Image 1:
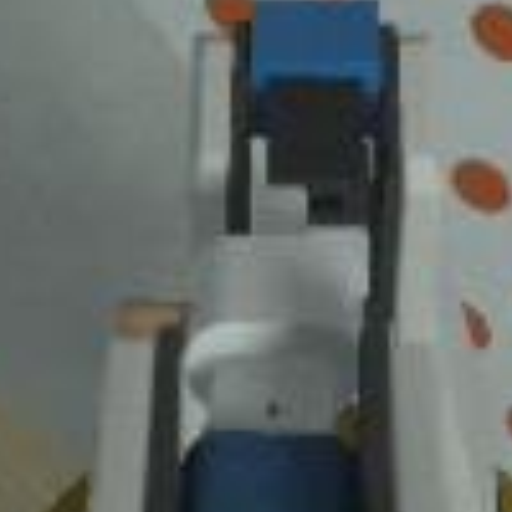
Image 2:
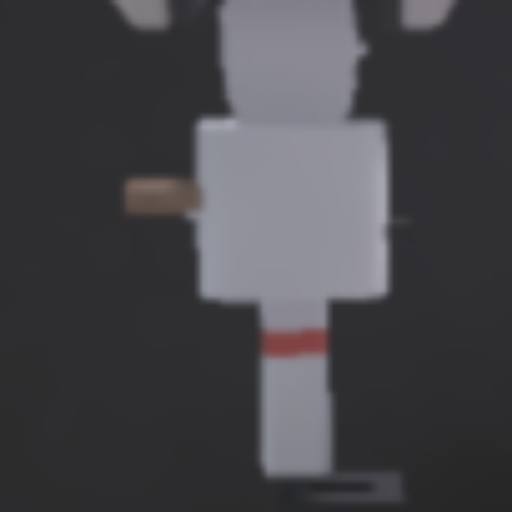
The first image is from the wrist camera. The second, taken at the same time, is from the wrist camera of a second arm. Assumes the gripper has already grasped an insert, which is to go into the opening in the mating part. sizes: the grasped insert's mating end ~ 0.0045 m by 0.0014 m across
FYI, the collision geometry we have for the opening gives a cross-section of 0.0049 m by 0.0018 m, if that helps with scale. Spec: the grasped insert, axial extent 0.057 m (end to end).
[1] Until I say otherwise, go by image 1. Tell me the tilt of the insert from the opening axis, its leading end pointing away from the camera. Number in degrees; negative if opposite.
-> 9.0
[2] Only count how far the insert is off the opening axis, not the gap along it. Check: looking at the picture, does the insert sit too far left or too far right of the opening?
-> Too far left
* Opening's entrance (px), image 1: (316, 203)
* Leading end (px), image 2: (296, 472)
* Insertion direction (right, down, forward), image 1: [0.01, -0.52, 0.85]
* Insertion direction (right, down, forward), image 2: [0.00, 0.98, 0.22]
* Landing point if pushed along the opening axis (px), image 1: (279, 188)
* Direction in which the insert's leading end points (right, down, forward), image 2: [0.01, 1.00, 0.07]
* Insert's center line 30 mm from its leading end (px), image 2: (290, 54)
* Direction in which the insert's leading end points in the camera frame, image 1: [0.02, -0.38, 0.92]
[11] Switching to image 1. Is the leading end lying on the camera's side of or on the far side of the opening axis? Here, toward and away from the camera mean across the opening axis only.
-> Camera's side
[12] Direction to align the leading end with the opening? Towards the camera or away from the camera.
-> Away
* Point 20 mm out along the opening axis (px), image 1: (319, 373)
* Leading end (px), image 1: (279, 192)
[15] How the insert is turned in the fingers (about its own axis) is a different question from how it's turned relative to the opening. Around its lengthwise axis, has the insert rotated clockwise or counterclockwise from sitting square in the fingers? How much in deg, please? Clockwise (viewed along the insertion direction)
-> Hard to tell from this view: probably between 23.0° clockwise and 7.0° counterclockwise. I'd look again from closer, or from another side.
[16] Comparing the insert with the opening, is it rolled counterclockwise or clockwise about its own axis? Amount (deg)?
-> Can't tell exactly from this view: probably between 21.0° clockwise and 8.0° counterclockwise. I'd look again from closer, or from another side.
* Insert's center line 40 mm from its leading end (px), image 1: (270, 498)
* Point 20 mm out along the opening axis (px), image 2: (341, 215)
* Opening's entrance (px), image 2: (341, 487)
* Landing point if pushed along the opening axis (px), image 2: (296, 479)
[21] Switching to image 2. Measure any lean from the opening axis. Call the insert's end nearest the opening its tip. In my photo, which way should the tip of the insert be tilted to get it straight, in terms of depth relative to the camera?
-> Away from the camera
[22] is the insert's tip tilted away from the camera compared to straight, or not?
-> no
